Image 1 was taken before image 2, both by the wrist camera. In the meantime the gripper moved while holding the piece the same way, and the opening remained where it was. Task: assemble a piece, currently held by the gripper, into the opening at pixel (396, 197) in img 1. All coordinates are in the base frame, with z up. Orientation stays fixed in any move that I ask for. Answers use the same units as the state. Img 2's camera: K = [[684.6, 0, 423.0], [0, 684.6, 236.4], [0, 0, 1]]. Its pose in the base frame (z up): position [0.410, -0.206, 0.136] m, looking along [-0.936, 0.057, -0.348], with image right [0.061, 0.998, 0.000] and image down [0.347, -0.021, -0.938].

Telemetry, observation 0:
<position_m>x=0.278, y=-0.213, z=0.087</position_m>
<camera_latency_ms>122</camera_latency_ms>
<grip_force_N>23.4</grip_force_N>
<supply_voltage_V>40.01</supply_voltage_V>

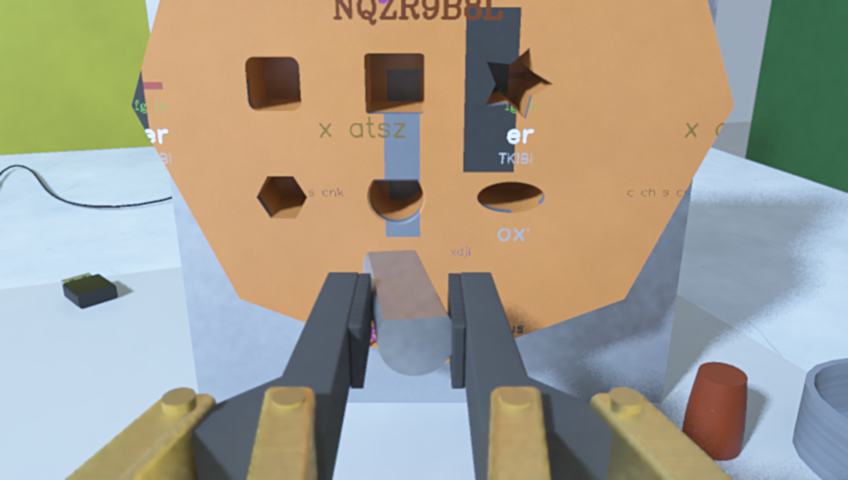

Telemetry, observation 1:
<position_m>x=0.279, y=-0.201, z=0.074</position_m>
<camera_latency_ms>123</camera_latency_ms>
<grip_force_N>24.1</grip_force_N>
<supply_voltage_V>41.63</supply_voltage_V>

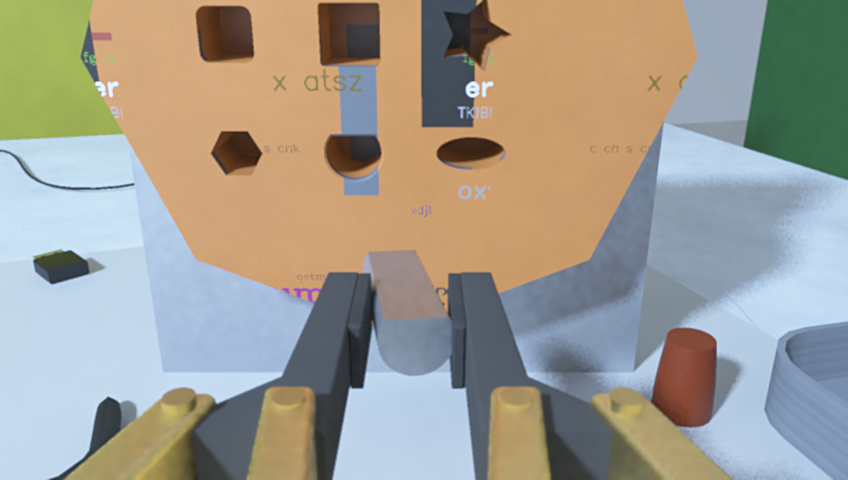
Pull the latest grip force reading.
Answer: 24.1 N

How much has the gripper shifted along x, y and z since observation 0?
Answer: x=0.001, y=0.012, z=-0.013
